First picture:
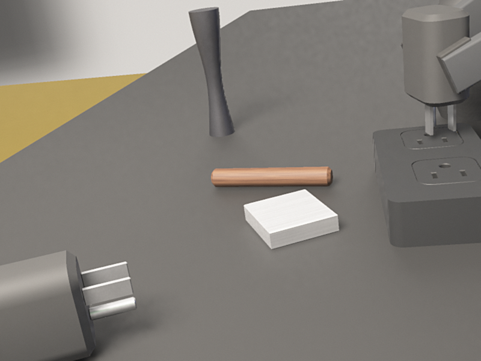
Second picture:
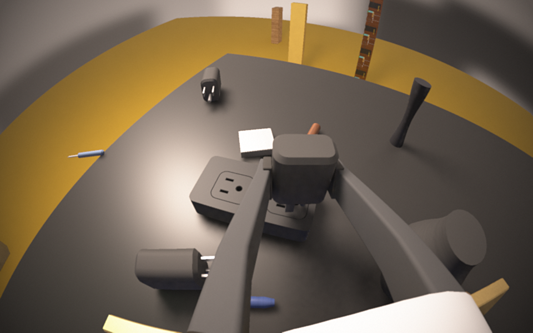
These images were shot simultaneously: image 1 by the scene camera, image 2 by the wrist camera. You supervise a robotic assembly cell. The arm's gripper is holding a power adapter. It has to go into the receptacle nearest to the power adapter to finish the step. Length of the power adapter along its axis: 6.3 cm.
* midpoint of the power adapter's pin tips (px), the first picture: (436, 129)
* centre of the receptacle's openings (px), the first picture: (431, 137)
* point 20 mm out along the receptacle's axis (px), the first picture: (430, 101)
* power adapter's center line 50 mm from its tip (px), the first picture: (434, 36)
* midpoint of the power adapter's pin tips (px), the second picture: (295, 204)
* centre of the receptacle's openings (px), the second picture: (289, 200)
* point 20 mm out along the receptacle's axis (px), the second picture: (291, 185)
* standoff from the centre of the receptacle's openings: 2 mm
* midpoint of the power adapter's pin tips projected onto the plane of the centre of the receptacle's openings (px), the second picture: (294, 206)
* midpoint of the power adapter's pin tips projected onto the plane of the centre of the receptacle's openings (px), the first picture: (436, 134)
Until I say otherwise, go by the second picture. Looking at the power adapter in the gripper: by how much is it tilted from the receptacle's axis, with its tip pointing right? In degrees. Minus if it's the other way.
0
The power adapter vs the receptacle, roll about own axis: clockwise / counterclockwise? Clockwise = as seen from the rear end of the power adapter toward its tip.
counterclockwise
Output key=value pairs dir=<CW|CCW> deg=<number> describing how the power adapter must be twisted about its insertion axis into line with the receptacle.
dir=CW deg=16
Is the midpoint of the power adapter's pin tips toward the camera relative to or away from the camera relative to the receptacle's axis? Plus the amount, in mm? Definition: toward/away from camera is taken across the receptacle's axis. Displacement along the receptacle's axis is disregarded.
toward, 4 mm
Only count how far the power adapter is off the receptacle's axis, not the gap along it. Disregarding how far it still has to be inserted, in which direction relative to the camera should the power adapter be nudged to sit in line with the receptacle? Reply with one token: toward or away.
away
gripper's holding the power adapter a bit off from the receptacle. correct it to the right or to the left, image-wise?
to the left
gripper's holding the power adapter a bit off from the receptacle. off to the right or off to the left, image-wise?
to the right
